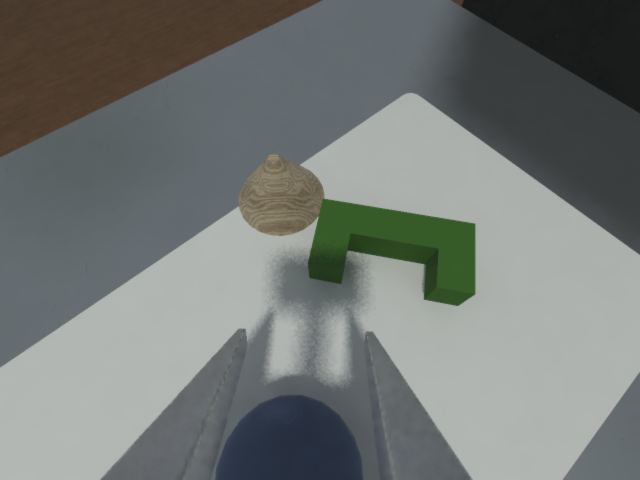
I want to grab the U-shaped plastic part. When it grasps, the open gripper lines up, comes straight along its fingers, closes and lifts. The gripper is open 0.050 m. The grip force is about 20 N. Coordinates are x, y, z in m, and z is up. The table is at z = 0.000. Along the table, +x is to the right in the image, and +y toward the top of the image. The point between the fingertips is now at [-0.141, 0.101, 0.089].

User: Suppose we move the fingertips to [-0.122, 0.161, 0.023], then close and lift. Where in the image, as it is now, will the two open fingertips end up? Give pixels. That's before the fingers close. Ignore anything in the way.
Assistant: [303, 261] and [376, 263]

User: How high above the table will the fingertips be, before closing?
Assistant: 0.023 m

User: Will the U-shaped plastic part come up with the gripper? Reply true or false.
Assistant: true
